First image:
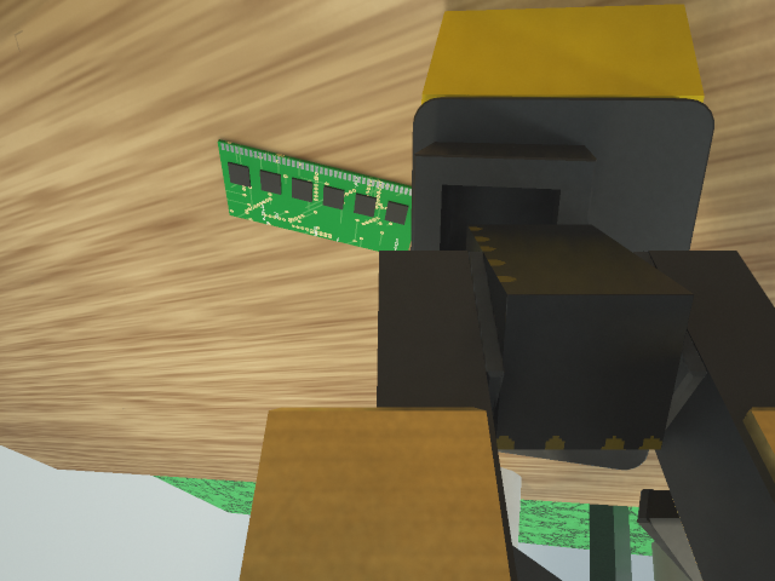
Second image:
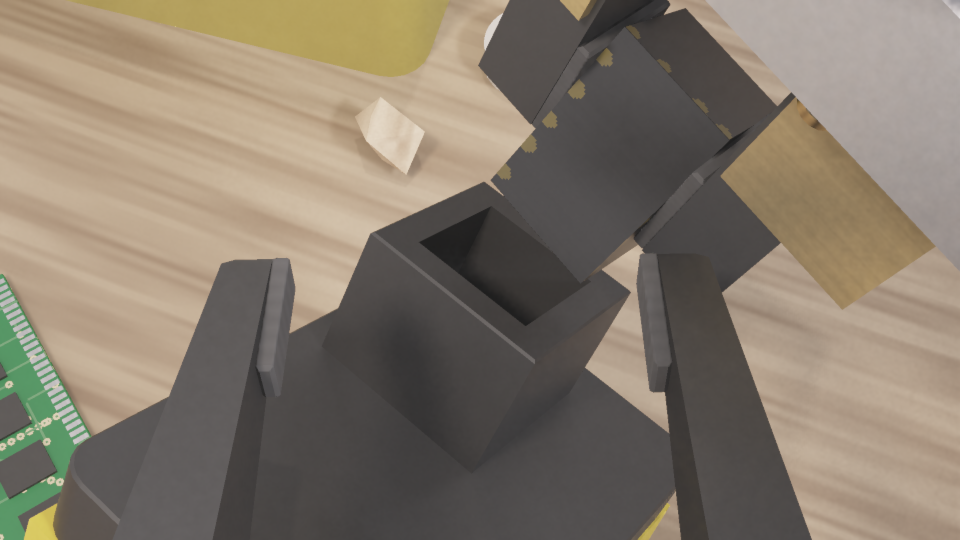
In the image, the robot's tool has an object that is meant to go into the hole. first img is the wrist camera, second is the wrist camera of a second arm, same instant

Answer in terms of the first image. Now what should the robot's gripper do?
Tilt the object's back end 14° left, pivoting on its tip. Move the object 5.9 mm left and 2.2 mm closer to the camera. Then slide it straight in.
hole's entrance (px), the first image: x=495, y=243
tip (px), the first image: x=523, y=282
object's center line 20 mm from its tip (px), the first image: x=557, y=331
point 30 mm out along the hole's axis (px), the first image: x=484, y=296
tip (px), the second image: x=567, y=213
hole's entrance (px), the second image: x=507, y=262
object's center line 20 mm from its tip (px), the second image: x=648, y=129
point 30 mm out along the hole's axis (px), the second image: x=584, y=114
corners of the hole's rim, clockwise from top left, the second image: x=418, y=242, x=491, y=206, x=591, y=281, x=525, y=326
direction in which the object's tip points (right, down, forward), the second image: [-0.55, 0.59, 0.59]
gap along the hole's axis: 15.7 mm
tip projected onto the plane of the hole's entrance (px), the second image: x=527, y=287
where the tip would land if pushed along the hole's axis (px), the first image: x=524, y=256
